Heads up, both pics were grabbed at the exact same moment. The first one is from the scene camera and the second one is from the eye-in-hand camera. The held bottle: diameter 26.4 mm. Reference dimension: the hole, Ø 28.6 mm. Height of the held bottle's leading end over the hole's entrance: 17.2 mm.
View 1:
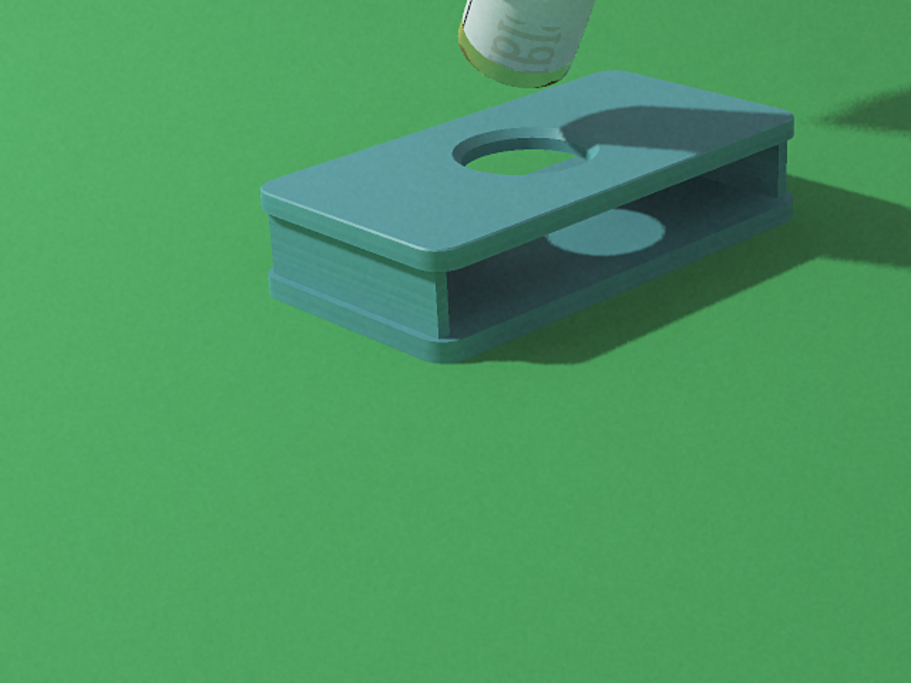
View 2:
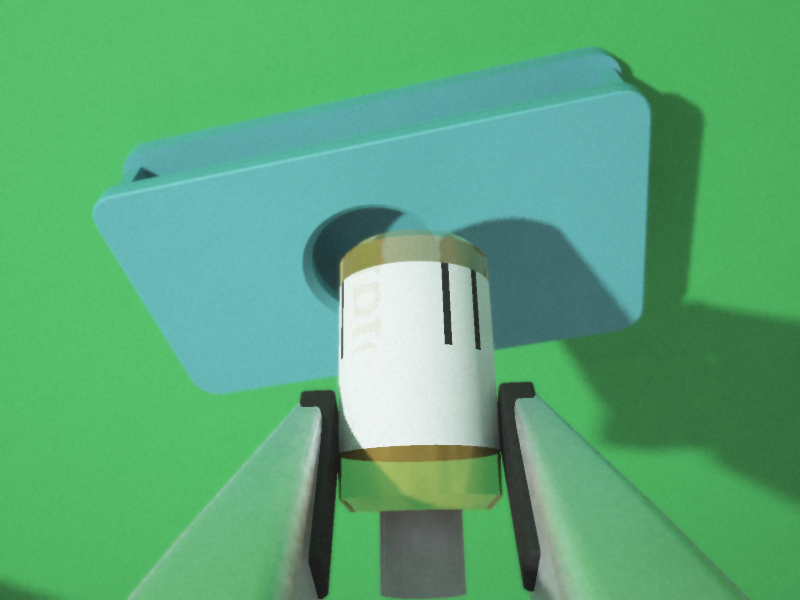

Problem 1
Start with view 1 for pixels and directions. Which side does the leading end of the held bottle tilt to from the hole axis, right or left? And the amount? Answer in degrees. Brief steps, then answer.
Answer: Leading end at (513, 52)
10 mm back along its center line: (524, 19)
If it were straight, that would be at (511, 9)
The difference has a component of 12.4 px right
At about 4.53 px/mm, that's 12.4 / 4.53 = 2.7 mm
Its rear end leans asin(2.7 / 10) = 16° that way, so its leading end points left
=> left, 16 degrees
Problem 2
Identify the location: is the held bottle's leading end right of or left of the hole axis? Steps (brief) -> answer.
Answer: Leading end at (513, 52), hole at (525, 150)
Gap along the axis ≈ 17.2 mm
Pushed straight in, it lands at (516, 126)
Its miss has a component of 8.0 px left
Scale that way ≈ 4.48 px/mm
Offset = 8.0 / 4.48 = 1.8 mm
=> left
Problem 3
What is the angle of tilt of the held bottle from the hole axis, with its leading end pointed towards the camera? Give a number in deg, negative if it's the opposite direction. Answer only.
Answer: -27
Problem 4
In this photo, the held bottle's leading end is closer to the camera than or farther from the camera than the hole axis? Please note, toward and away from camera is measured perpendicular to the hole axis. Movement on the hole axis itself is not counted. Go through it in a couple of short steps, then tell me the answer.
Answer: View 1: leading end at (513, 52), hole at (525, 150)
View 2: leading end at (413, 256), hole at (376, 267)
Let g be the gap along the axis, d the offset away from view 1's camera, and s the offset to the right in view 1
s ≈ -1.8 mm
In view 1 it looks 21.8 mm out along the axis: 0.95 g + 0.32 d = 21.8
In view 2 it looks -2.3 mm out along the axis: 0.6 g - 0.7 d + 0.39 s = -2.3
Solving: g = 17.2 mm, d = 17.0 mm
=> farther
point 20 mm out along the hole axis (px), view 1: (522, 62)
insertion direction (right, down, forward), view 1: [0.05, 0.91, 0.41]
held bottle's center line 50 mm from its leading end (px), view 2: (421, 551)
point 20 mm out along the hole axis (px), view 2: (374, 329)
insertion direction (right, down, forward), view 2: [-0.01, -0.64, 0.77]
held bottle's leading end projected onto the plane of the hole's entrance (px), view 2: (410, 206)
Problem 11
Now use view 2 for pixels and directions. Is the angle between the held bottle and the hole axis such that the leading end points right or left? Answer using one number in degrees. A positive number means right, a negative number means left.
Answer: -1
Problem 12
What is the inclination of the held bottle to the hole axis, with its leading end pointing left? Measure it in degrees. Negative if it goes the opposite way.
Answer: 1
